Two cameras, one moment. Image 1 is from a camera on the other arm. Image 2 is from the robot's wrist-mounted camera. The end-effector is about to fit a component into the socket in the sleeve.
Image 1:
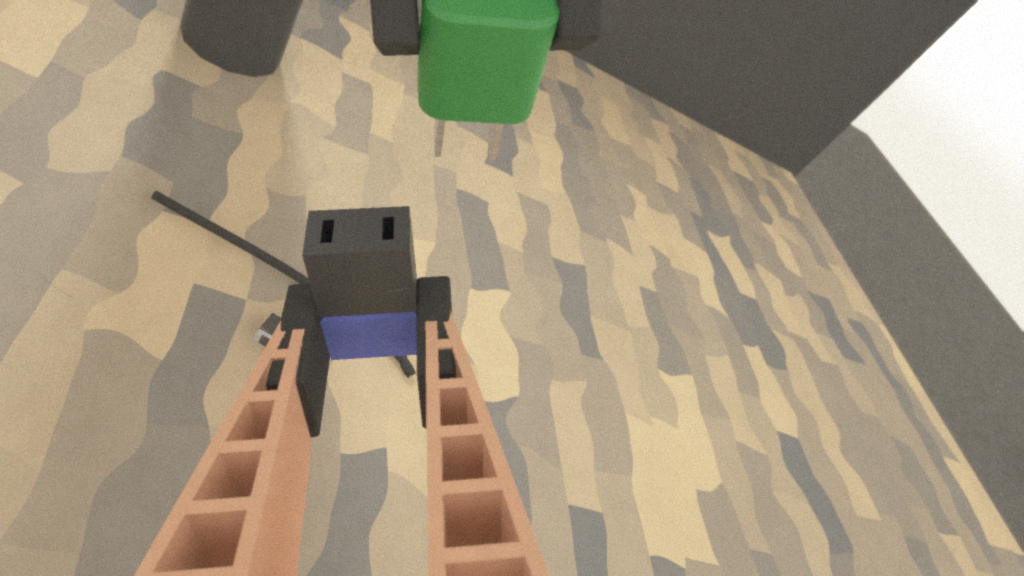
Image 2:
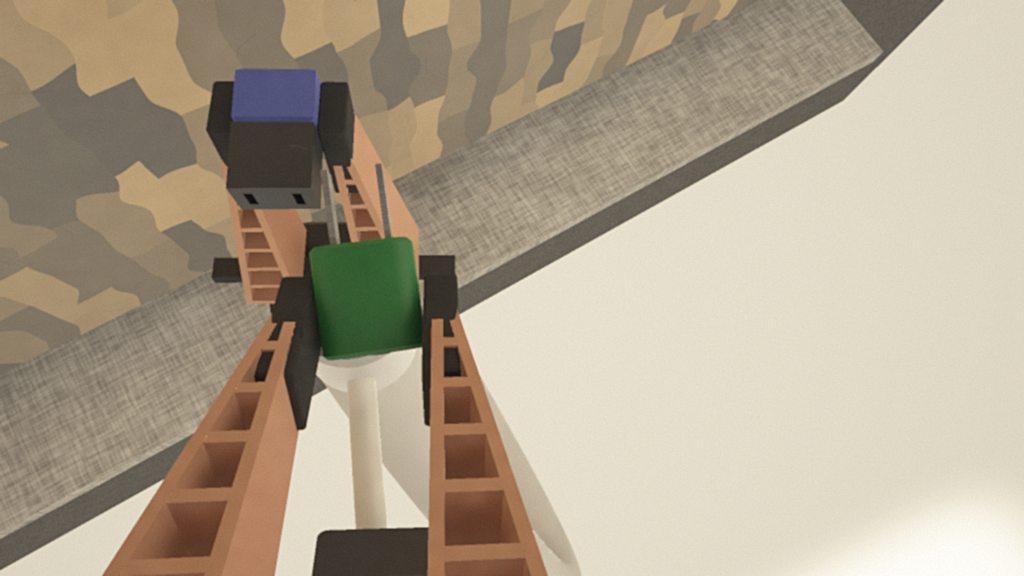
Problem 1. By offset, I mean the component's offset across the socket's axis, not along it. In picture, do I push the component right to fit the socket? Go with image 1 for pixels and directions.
No
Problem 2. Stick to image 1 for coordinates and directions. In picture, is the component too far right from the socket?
Yes
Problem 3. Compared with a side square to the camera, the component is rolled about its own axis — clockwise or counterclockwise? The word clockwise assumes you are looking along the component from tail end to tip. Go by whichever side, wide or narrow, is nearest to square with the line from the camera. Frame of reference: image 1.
counterclockwise
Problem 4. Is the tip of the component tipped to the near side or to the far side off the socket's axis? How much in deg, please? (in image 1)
far side, 15 degrees
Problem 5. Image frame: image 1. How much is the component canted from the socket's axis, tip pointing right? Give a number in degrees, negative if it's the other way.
-6
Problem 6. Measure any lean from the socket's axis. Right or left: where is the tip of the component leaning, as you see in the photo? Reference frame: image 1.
left
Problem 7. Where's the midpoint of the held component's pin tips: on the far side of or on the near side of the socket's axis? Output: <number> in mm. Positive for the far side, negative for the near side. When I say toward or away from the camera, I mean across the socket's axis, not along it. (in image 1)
22.1
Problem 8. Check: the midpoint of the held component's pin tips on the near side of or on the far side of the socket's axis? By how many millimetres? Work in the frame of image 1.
far side, 22.1 mm
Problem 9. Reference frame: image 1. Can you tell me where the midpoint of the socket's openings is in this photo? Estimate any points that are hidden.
(357, 229)
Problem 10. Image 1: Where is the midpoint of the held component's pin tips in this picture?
(464, 148)
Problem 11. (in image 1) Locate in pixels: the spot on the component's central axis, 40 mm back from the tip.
(488, 4)
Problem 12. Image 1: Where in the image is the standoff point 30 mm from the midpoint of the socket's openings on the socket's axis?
(334, 104)
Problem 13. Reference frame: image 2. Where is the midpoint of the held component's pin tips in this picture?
(352, 168)
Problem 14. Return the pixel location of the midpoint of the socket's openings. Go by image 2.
(275, 199)
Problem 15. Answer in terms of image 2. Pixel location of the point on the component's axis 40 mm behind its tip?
(374, 334)
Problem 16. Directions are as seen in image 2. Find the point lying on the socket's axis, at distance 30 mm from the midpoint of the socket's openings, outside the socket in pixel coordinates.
(269, 306)
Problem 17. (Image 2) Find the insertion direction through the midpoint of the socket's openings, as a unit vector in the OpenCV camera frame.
[-0.04, -0.96, 0.27]
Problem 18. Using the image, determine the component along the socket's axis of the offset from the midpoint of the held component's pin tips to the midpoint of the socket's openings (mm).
2.7 mm
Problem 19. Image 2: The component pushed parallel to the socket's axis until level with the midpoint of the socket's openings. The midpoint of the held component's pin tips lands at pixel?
(352, 158)
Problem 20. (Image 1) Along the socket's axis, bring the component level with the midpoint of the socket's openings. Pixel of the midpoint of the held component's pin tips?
(464, 158)
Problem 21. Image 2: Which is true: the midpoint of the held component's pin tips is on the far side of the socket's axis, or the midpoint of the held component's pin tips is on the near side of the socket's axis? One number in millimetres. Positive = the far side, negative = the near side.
-27.8
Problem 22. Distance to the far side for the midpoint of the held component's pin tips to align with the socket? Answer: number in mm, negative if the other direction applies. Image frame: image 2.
27.8
